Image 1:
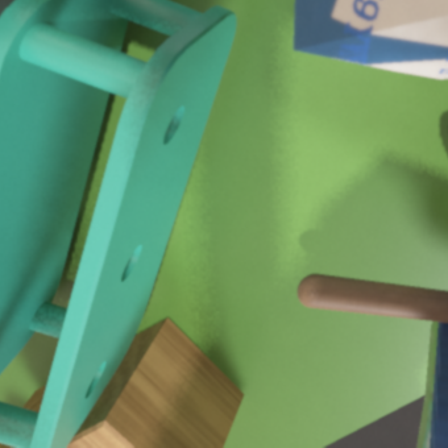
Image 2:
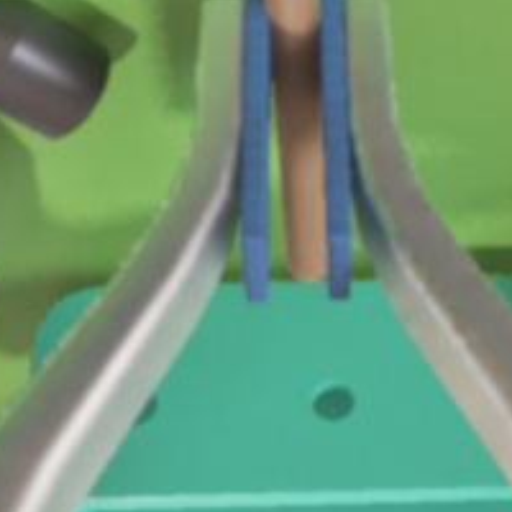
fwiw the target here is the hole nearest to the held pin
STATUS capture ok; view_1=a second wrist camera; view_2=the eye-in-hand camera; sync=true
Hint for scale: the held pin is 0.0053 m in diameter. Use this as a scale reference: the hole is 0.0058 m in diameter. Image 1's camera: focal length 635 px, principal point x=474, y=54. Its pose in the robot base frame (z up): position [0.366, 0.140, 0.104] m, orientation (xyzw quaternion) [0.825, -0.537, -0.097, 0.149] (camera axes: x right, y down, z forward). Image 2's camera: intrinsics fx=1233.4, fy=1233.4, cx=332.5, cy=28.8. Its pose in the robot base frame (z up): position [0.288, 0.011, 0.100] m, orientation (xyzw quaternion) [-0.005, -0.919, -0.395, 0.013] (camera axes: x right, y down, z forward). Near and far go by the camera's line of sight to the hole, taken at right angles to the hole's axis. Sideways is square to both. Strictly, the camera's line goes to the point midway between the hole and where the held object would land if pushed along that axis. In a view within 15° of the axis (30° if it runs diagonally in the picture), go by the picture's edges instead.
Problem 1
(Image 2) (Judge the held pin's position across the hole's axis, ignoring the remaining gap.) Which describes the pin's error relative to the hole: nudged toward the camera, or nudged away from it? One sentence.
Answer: It's nudged away from the camera.

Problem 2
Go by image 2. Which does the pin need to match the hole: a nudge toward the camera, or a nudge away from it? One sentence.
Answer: It needs a nudge toward the camera.

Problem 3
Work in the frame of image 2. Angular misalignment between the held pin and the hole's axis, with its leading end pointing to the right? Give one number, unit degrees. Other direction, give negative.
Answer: 2

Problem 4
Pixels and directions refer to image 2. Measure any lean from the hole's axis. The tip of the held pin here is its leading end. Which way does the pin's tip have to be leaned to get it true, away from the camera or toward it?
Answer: Away

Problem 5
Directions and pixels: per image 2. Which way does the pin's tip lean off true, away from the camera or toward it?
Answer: Toward
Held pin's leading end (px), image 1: x=298, y=288
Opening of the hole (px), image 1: x=131, y=263
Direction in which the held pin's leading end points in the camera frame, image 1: [-0.90, -0.25, -0.36]
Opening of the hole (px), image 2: x=333, y=400
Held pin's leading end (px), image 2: x=309, y=274
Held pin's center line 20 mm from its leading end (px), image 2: x=301, y=139
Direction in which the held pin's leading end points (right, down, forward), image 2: [0.04, 0.84, 0.53]
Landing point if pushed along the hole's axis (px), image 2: x=312, y=377
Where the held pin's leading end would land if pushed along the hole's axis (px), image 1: x=146, y=236
